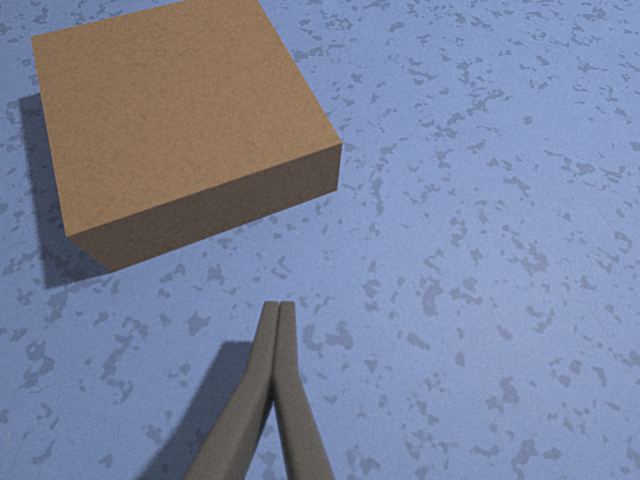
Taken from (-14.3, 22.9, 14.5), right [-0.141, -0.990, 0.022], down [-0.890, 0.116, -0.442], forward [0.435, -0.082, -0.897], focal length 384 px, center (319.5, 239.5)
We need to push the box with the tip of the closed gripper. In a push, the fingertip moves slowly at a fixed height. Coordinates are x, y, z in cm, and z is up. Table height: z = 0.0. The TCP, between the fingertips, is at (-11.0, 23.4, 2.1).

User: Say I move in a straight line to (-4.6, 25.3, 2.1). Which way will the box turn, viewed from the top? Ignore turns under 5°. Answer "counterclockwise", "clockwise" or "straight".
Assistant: straight
